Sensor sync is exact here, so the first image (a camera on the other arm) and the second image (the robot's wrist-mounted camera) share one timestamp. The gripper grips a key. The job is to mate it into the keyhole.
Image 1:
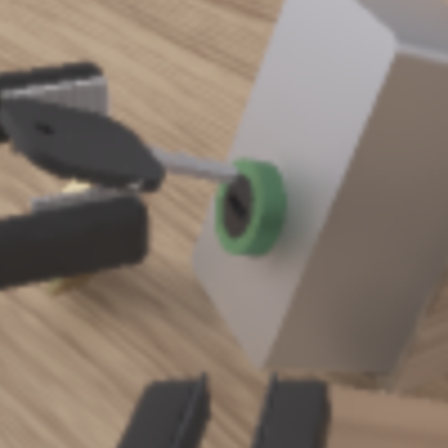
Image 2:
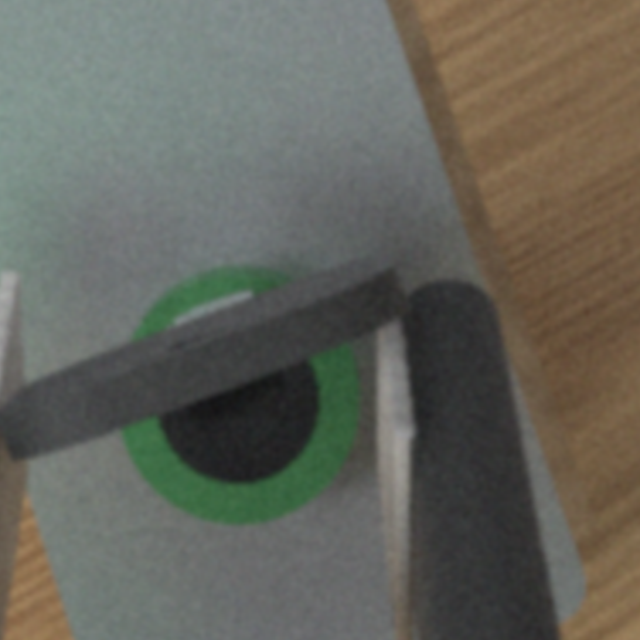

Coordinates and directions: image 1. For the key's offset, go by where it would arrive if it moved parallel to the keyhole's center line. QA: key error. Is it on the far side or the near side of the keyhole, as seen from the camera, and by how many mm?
Near side, 3.7 mm
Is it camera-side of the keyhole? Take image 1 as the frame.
Yes.
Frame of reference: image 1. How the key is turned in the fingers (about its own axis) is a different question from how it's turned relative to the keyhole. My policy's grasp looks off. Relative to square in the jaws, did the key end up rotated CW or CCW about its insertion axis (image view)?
CCW
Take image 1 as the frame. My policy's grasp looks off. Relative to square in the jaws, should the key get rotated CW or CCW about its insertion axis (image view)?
CW
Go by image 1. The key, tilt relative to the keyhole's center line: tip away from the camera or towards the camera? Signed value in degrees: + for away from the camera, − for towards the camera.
6
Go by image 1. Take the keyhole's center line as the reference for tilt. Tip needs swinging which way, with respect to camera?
Toward the camera.
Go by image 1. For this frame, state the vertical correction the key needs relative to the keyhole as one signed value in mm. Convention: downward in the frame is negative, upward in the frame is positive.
-6.3 mm
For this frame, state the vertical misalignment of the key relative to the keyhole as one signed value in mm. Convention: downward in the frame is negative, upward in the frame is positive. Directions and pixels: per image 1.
+6.3 mm
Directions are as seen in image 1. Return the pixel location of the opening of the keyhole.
(237, 206)
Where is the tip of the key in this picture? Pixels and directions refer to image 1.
(236, 173)
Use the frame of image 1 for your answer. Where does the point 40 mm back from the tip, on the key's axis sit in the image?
(45, 137)
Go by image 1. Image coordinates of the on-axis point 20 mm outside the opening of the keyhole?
(144, 194)
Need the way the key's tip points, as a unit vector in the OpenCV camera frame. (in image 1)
[0.75, 0.08, 0.65]
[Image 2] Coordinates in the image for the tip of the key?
(211, 315)
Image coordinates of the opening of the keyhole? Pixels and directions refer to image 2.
(237, 399)
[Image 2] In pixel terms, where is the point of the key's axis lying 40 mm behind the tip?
(203, 362)
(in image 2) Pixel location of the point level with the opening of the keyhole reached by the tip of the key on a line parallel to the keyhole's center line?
(213, 308)
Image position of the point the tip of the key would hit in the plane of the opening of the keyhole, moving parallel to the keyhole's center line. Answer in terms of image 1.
(250, 175)
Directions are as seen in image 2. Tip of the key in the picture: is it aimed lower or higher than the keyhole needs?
lower
